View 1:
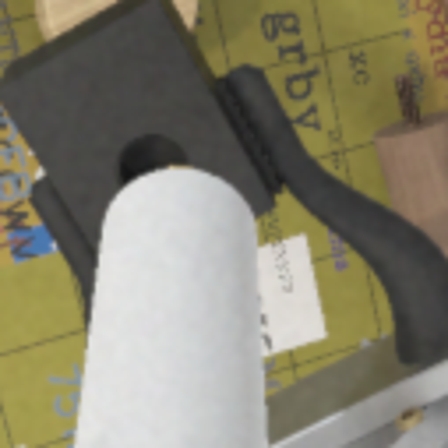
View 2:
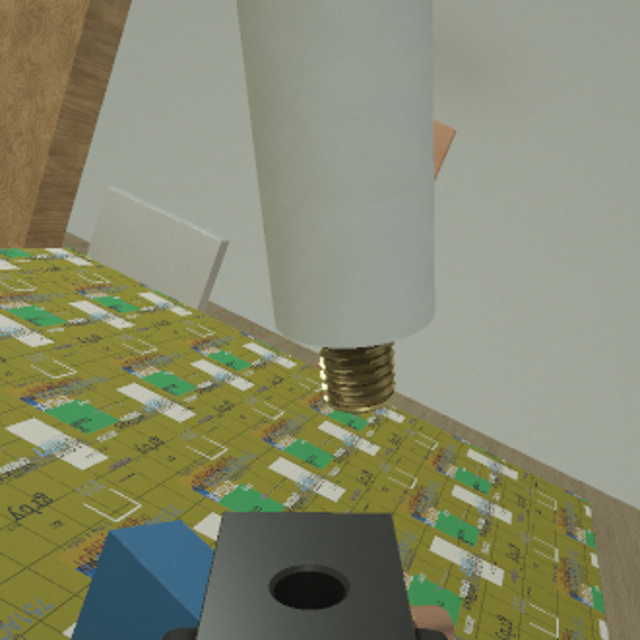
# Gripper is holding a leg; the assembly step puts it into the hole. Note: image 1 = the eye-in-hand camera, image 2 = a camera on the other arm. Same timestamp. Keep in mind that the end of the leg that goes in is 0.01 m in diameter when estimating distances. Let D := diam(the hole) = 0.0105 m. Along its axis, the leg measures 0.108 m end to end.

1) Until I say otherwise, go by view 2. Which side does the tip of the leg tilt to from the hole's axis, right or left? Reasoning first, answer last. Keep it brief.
Tip at (359, 397)
30 mm back along its center line: (345, 168)
If it were straight, that would be at (368, 162)
The difference has a component of 24.1 px left
At about 8.49 px/mm, that's 24.1 / 8.49 = 2.8 mm
Its tail end leans asin(2.8 / 30) = 5° that way, so its tip points right
Answer: right

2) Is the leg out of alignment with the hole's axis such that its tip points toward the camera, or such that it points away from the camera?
away

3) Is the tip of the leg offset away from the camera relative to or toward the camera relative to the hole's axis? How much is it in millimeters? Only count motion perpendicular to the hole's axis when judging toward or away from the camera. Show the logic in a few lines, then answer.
View 2: tip at (359, 397), hole at (309, 586)
View 1: tip at (181, 196), hole at (152, 171)
Let g be the gap along the axis, d the offset away from view 2's camera, and s the offset to the right in view 2
s ≈ 6.4 mm
In view 2 it looks 25.2 mm out along the axis: 0.84 g + 0.55 d - 0.02 s = 25.2
In view 1 it looks 3.2 mm out along the axis: 0.29 g - 0.82 d - 0.5 s = 3.2
Solving: g = 28.6 mm, d = 2.3 mm
Answer: away, 2.3 mm
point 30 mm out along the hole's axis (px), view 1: (148, 232)
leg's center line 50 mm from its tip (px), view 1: (173, 406)
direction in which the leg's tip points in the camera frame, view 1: [0.02, -0.55, 0.83]
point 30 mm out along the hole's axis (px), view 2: (312, 393)
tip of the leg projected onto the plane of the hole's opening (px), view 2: (352, 578)
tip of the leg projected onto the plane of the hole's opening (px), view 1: (181, 140)
